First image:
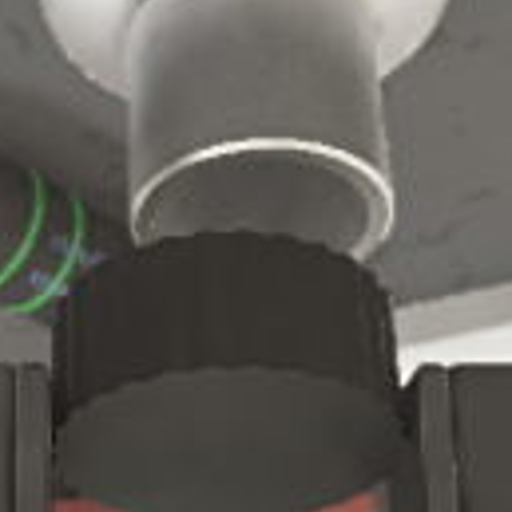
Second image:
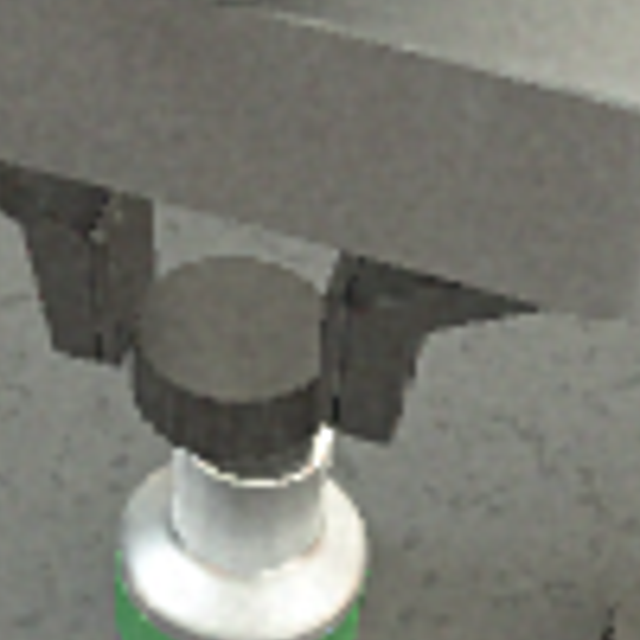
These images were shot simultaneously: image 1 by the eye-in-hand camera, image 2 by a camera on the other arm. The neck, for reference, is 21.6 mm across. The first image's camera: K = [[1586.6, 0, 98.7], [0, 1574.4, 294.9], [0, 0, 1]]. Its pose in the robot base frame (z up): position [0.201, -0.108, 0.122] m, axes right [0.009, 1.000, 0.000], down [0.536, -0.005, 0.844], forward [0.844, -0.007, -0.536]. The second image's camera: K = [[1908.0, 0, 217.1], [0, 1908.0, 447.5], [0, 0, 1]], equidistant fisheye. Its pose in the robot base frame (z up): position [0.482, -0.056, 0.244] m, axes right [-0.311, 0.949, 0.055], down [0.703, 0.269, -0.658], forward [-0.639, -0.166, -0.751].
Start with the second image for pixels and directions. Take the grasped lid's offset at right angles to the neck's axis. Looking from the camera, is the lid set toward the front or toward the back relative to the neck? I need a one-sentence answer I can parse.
It is set toward the front.

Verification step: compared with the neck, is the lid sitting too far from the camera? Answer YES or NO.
NO

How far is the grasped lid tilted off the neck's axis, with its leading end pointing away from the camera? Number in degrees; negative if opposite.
0

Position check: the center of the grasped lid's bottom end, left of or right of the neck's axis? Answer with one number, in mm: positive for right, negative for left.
-4

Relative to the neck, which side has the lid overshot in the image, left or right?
Left
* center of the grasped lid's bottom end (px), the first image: (221, 325)
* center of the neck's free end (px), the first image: (261, 224)
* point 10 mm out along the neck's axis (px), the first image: (268, 327)
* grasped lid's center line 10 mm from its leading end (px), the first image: (226, 435)
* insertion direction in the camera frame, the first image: [0.00, -0.84, 0.54]
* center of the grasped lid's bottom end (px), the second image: (231, 385)
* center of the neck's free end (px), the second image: (255, 424)
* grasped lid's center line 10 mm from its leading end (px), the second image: (235, 334)
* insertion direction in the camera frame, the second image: [-0.06, 0.66, 0.75]
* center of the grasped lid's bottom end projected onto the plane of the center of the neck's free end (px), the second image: (227, 427)
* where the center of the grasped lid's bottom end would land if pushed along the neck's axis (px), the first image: (217, 238)
